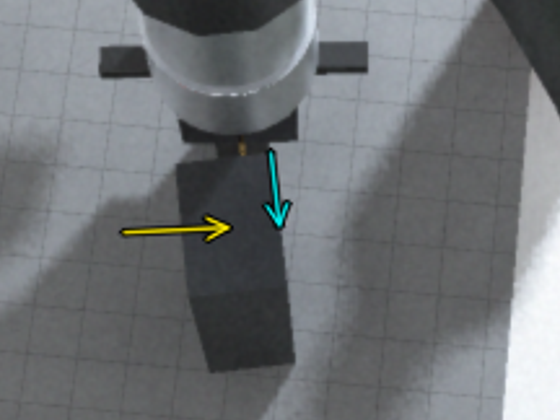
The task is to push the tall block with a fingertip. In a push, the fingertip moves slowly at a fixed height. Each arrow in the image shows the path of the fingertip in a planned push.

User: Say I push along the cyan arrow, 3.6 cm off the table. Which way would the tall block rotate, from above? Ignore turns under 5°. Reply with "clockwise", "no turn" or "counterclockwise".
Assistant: clockwise
